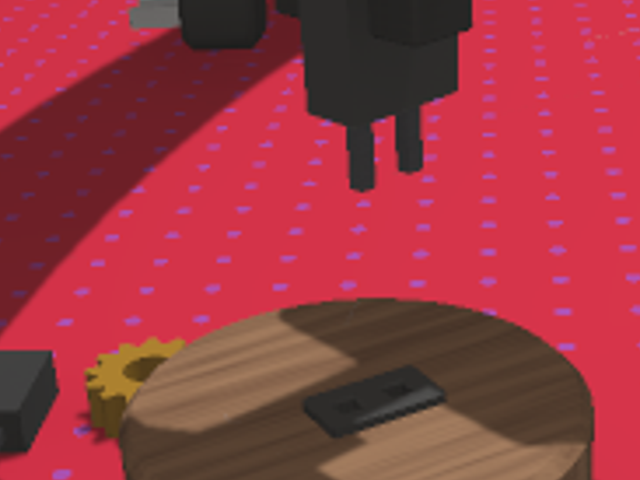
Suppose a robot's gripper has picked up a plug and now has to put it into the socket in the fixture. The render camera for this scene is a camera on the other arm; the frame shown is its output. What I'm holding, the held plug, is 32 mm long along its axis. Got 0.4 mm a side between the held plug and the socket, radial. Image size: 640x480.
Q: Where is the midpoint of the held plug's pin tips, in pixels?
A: (386, 178)
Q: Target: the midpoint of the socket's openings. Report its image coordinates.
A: (373, 396)
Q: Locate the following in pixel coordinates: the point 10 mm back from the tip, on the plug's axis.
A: (383, 102)
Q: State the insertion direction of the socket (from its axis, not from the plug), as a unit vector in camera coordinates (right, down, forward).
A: [0.10, 0.85, 0.51]
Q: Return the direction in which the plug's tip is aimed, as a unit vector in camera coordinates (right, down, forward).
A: [0.10, 0.85, 0.51]
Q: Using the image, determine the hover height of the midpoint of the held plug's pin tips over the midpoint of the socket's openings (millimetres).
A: 34
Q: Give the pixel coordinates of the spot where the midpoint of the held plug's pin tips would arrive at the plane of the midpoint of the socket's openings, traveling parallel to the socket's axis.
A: (397, 407)
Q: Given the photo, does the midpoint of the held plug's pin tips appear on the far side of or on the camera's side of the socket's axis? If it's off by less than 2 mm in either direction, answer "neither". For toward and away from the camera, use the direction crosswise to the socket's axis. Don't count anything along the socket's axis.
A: Camera's side
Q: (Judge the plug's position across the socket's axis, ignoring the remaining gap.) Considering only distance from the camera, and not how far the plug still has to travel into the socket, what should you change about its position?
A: Move it farther from the camera
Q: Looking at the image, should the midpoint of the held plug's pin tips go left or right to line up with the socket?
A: Left
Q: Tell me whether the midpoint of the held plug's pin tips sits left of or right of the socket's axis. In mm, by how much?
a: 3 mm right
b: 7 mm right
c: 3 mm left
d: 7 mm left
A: a
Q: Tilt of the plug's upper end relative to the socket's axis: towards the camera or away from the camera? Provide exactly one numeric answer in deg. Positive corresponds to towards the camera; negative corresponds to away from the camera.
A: 0
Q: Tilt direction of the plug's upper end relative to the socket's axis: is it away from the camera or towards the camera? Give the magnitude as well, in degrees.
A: 0 degrees
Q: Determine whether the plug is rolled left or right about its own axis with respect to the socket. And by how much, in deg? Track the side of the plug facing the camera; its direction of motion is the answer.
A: 12 degrees right
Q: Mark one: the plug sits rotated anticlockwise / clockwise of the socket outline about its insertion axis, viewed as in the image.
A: anticlockwise
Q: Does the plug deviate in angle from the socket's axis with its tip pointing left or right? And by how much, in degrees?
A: 0 degrees
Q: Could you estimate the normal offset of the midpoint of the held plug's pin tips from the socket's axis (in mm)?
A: 5
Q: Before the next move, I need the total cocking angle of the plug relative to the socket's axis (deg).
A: 0
